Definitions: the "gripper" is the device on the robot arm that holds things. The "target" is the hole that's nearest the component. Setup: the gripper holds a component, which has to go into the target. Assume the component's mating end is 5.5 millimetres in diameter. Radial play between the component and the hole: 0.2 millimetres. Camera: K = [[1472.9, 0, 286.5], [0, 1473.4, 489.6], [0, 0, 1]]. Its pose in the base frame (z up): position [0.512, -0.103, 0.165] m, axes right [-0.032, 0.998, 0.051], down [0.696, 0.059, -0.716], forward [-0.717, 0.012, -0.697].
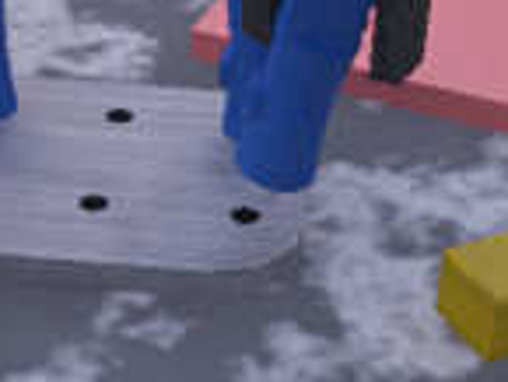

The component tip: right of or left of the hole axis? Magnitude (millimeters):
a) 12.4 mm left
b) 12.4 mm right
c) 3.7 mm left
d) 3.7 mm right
d
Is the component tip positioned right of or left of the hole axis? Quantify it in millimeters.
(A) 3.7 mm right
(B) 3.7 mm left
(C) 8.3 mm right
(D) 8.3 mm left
A
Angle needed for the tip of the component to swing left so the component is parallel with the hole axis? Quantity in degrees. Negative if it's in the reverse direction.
-12
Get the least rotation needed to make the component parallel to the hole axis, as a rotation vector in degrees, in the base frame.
[12, -6, 0]
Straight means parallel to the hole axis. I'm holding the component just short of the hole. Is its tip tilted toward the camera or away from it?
Away from the camera.
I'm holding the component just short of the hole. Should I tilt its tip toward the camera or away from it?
Toward the camera.
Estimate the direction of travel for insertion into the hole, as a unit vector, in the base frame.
[0.00, 0.00, -1.00]
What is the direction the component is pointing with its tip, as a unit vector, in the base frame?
[-0.10, -0.21, -0.97]
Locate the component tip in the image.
[265, 194]
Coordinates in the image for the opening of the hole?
[245, 215]
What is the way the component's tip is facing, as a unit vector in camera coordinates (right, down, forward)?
[-0.26, 0.61, 0.75]
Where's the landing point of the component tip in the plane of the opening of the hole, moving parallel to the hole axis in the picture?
[264, 215]
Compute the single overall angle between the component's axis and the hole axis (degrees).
14 degrees
